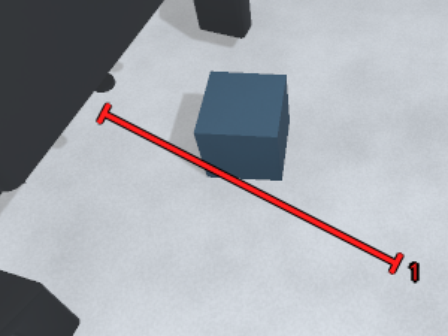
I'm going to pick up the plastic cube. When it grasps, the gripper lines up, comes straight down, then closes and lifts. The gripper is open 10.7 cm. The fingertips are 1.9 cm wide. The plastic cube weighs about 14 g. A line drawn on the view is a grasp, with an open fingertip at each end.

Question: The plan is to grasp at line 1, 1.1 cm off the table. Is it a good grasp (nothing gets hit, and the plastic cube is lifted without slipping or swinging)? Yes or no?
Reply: No
